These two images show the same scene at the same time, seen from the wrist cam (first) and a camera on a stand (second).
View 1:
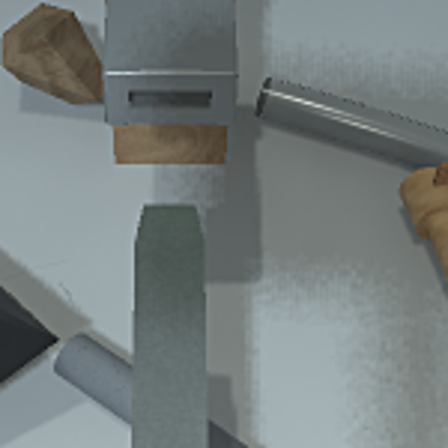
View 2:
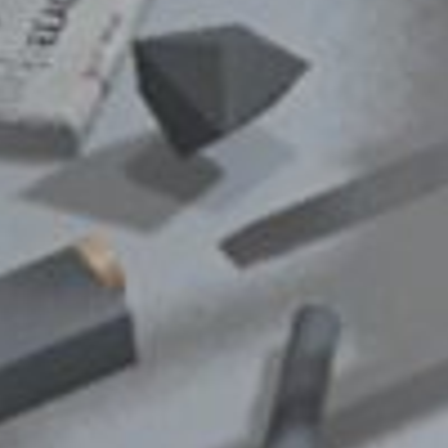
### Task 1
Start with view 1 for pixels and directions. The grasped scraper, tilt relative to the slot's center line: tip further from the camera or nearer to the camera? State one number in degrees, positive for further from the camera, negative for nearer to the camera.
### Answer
0

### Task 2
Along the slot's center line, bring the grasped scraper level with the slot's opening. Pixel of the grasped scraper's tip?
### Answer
(169,102)

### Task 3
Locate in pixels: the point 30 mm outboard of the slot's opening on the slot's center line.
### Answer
(170,227)

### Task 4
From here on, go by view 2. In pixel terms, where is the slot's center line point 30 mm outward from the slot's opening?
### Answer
(253,241)

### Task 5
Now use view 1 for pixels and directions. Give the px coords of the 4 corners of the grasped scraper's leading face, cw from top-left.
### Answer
(143,204), (195,204), (195,206), (143,207)

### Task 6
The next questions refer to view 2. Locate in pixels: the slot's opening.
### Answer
(106,303)

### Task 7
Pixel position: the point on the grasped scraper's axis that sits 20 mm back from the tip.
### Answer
(323,215)

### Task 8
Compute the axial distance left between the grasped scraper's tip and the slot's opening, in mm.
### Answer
24.5

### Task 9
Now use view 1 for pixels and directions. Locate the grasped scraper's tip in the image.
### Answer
(169,205)

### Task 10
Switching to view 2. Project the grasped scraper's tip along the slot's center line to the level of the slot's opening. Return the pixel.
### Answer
(107,307)

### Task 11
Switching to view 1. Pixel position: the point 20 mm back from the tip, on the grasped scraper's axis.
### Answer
(169,304)

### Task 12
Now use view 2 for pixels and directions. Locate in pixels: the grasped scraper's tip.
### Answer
(227,256)

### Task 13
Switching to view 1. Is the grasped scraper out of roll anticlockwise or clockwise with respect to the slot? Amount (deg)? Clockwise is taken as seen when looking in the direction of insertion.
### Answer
0°

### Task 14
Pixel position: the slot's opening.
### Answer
(170,99)
